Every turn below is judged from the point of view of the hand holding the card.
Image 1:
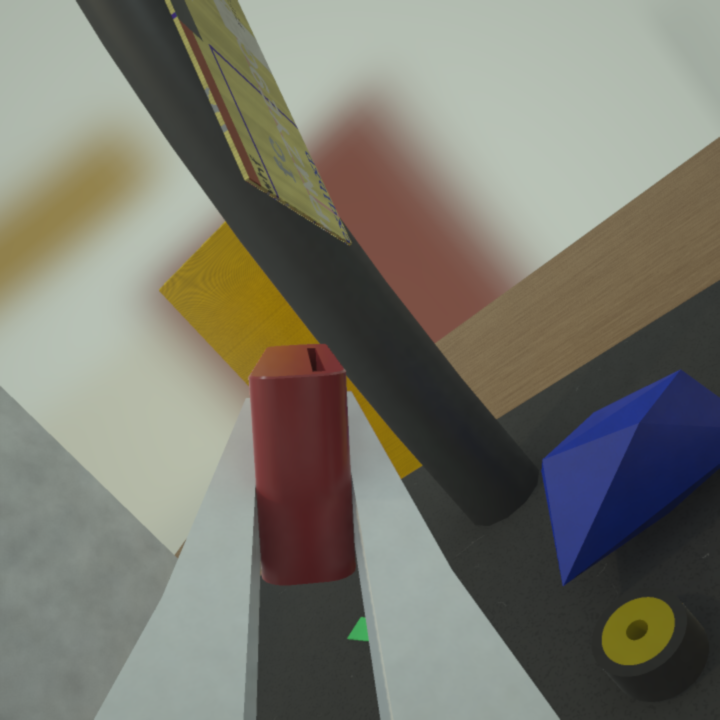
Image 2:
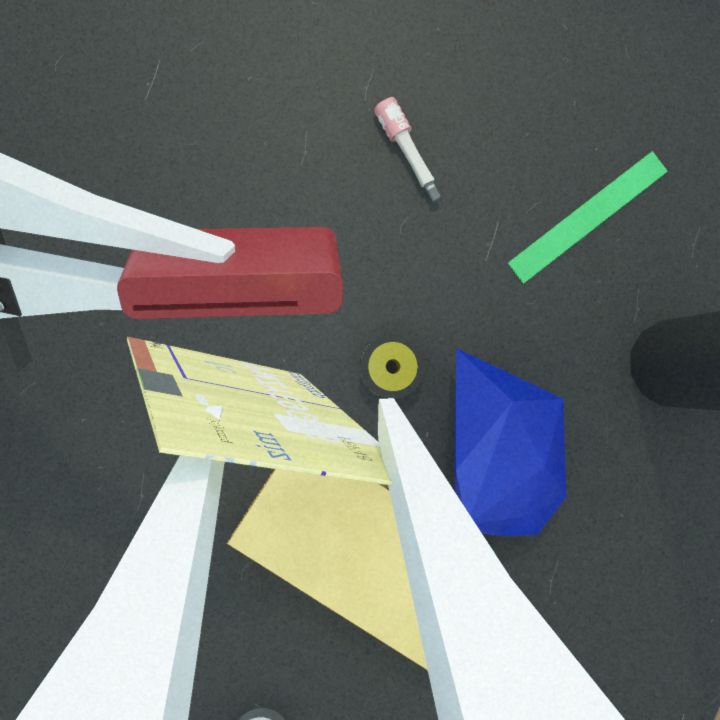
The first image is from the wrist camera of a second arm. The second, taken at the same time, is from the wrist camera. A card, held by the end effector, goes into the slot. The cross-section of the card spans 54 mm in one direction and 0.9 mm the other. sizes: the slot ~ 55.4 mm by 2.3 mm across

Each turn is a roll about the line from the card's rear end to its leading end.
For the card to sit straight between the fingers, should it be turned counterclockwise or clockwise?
Counterclockwise

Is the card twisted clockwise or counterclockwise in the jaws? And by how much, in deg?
Clockwise, 19 deg
